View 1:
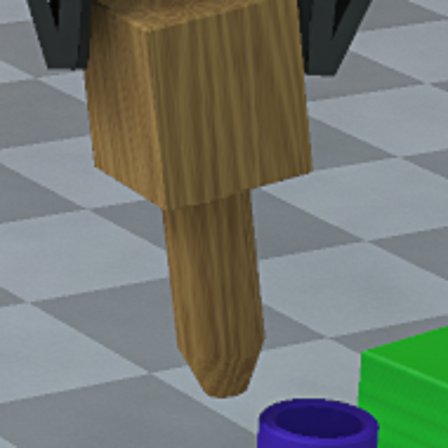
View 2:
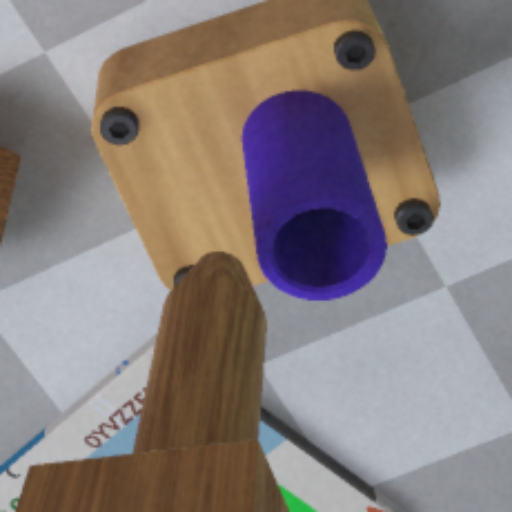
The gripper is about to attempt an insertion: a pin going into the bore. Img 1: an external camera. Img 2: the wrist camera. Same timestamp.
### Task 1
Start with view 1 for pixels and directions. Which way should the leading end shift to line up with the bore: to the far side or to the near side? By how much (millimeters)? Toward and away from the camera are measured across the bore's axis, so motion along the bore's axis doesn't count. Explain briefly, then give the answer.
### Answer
View 1: leading end at x=226, y=388, bore at x=319, y=419
View 2: leading end at x=220, y=271, bore at x=322, y=251
Let g be the gap along the axis, d the offset away from view 1's camera, and s the offset to the right in view 1
s ≈ -14.7 mm
In view 1 it looks 3.6 mm out along the axis: 0.93 g + 0.37 d + 0.01 s = 3.6
In view 2 it looks 0.2 mm out along the axis: 0.68 g - 0.68 d + 0.28 s = 0.2
Solving: g = 4.7 mm, d = -1.7 mm
Answer: 1.7 mm to the far side

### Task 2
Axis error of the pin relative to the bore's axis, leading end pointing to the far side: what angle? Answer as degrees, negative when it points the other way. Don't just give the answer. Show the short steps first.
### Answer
If it were straight, the pin would be seen about 69° from end-on
It's seen about 66° from end-on
Its tail end leans 69 - 66 = 3° to the near side, so its leading end points to the far side
Answer: 3

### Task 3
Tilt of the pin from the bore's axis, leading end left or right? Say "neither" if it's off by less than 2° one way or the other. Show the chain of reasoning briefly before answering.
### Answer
Leading end at x=226, y=388
50 mm back along its center line: x=193, y=83
If it were straight, that would be at x=247, y=78
The difference has a component of 53.6 px left
At about 6.69 px/mm, that's 53.6 / 6.69 = 8.0 mm
Its tail end leans asin(8.0 / 50) = 9° that way, so its leading end points right
Answer: Right
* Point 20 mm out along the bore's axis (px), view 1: x=328, y=298
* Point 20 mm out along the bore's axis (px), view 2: x=348, y=370
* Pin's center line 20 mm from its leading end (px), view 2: x=202, y=399
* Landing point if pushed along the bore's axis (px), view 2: x=219, y=247
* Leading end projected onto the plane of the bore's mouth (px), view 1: x=224, y=416
